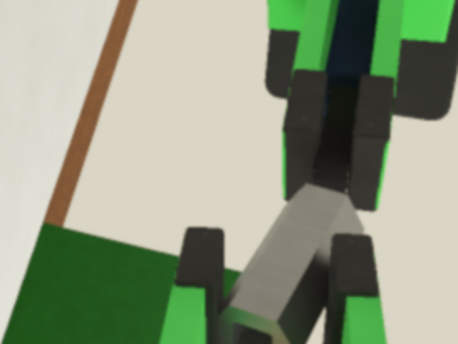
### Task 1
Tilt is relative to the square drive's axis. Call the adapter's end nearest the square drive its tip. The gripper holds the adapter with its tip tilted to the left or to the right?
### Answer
The tip is tilted to the right.

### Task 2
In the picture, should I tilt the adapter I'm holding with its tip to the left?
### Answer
Yes

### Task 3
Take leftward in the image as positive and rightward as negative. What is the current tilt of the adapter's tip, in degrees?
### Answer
-14°
